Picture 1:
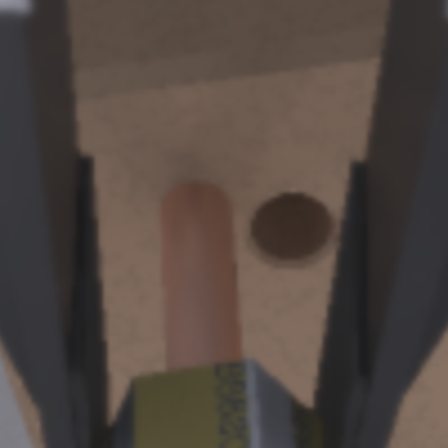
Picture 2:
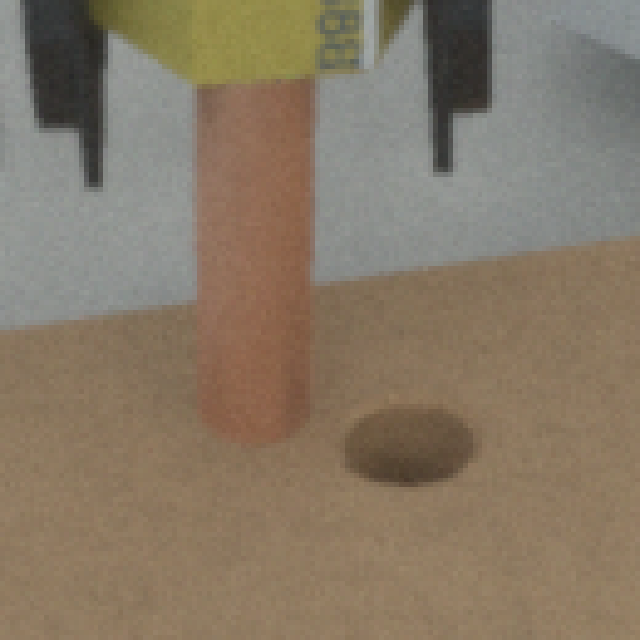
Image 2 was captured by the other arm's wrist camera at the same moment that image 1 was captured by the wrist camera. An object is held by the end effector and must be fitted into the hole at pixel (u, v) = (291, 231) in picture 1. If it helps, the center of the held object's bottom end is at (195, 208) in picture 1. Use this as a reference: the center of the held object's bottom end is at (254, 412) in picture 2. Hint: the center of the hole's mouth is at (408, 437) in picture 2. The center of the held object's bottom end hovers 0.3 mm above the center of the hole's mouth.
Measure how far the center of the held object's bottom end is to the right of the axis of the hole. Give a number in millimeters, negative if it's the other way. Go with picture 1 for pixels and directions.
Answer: -9.6
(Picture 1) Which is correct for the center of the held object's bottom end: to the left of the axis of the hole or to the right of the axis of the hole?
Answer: Left
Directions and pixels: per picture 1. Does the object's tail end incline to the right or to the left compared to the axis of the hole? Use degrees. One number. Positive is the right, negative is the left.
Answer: 3
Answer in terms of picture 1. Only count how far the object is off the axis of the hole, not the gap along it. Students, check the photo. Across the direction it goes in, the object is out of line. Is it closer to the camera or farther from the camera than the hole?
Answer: Closer
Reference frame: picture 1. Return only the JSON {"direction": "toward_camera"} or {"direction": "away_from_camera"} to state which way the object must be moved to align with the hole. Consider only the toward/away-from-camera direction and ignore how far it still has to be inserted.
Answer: {"direction": "away_from_camera"}
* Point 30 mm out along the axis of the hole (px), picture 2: (397, 28)
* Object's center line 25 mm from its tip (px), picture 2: (255, 79)
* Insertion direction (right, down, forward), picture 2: [0.02, 0.83, 0.56]
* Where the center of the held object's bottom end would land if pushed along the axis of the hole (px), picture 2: (254, 416)
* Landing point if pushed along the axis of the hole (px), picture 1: (195, 206)
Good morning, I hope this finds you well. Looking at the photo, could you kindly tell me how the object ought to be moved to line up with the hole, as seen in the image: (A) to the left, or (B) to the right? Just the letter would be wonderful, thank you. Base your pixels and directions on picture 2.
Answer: B
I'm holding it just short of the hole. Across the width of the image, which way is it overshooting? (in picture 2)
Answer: To the left.
